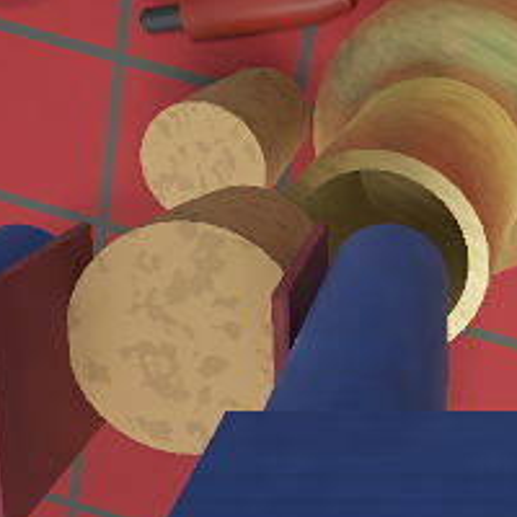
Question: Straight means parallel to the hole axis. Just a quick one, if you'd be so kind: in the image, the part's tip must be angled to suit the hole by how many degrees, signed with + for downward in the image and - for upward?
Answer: -10°

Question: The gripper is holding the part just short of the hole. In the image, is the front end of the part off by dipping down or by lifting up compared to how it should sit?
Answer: down

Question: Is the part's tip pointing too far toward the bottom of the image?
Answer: Yes

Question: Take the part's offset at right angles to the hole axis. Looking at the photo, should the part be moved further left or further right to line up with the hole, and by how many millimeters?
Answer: Further right, 17.6 mm

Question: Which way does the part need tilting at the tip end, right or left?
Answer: Right

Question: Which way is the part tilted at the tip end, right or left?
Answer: Left
